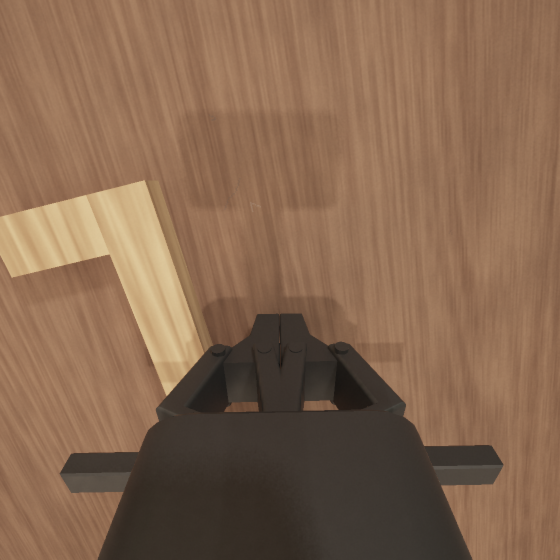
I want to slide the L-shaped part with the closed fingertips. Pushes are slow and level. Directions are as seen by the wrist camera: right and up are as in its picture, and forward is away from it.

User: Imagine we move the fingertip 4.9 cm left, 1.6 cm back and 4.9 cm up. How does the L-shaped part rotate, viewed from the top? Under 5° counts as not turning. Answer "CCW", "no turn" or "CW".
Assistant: CCW

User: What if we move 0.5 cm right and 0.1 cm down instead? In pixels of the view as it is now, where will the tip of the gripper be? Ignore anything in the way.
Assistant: [292, 334]
